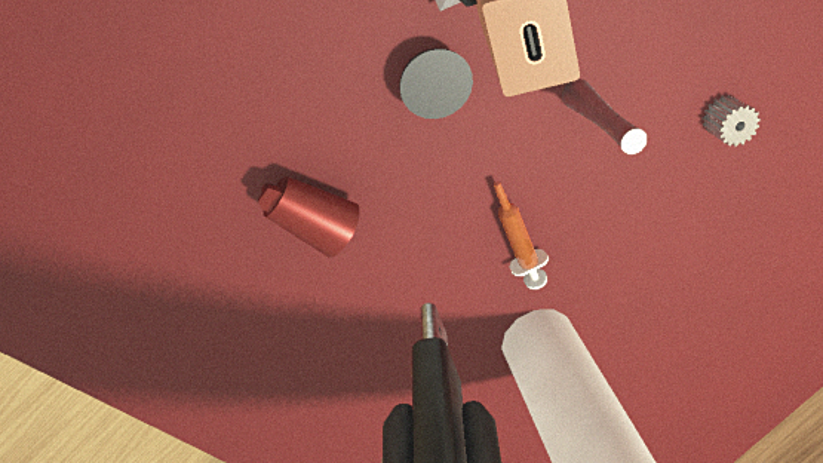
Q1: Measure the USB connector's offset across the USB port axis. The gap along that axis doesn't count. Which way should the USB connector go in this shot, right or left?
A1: It should go right.
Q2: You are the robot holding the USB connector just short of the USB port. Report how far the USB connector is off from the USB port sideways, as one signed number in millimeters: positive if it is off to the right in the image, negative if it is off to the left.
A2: -27.5 mm
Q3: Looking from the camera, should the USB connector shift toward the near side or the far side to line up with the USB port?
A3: Near side
